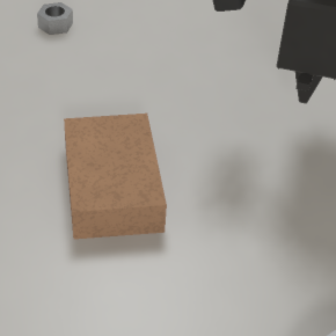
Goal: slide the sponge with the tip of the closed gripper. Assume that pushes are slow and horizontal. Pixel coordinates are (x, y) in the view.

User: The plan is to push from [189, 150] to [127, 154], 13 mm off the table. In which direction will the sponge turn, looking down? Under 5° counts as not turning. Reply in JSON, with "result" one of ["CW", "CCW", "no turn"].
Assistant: {"result": "CCW"}

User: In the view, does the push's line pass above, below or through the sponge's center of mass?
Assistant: Above it

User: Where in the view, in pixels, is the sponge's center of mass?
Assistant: [112, 173]

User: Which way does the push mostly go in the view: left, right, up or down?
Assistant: left
